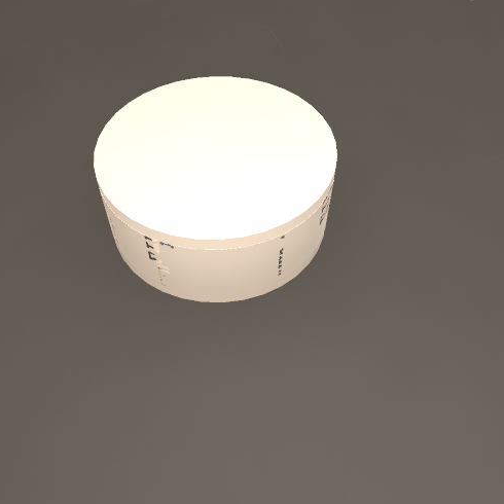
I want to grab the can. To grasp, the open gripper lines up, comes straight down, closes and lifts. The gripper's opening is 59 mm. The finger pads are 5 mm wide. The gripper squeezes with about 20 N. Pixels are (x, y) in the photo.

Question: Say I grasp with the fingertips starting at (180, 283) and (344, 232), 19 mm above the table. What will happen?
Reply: A finger catches its edge, and pushes it aside.
